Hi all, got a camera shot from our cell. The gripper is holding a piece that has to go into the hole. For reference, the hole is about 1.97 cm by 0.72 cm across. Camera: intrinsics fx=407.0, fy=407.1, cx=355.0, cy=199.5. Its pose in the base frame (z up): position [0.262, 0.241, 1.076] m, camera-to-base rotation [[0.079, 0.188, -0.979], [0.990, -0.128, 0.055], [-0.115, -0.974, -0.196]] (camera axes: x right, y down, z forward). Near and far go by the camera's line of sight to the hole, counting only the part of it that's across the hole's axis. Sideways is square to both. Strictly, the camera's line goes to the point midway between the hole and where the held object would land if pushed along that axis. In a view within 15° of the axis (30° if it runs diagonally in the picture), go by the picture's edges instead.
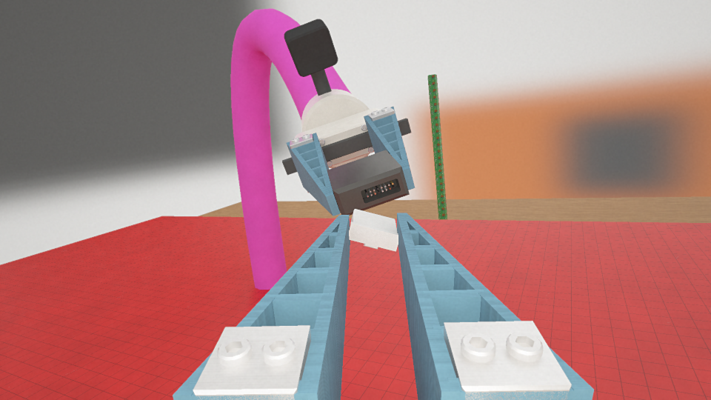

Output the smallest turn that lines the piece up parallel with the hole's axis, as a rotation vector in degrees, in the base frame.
[1, 4, 9]
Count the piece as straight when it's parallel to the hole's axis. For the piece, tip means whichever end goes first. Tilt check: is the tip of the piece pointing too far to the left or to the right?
right
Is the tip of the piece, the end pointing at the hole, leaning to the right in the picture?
Yes
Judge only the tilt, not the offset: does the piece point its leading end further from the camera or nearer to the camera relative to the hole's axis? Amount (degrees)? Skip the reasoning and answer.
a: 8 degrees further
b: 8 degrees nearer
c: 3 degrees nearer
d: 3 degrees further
a
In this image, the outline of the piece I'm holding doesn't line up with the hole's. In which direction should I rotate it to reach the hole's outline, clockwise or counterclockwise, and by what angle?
Counterclockwise, 32°.
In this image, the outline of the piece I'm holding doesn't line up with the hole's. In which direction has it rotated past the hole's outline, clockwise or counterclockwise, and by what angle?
Clockwise, 32°.
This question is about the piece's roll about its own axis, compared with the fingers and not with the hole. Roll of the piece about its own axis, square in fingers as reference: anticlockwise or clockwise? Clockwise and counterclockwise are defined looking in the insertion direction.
clockwise
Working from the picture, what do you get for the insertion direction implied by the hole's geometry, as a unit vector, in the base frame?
[-0.99, -0.05, 0.16]
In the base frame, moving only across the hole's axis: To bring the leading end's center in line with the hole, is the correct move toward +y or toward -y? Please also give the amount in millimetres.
+y, 9 mm
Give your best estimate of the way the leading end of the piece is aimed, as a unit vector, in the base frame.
[-0.99, 0.12, 0.08]
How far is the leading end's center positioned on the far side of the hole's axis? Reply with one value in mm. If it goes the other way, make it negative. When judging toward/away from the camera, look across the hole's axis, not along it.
1
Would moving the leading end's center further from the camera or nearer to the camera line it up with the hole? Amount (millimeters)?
nearer, 1 mm
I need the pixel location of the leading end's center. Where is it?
(373, 220)
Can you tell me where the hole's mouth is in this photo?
(380, 191)
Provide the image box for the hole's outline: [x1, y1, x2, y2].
[360, 178, 401, 203]
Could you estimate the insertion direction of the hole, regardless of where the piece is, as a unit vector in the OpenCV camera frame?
[-0.14, -0.34, 0.93]
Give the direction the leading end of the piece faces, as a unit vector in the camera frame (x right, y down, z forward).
[0.03, -0.28, 0.96]
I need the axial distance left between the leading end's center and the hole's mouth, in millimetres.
25 mm
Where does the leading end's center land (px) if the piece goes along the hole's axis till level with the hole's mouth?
(364, 201)
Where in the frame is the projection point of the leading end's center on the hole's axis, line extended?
(392, 208)
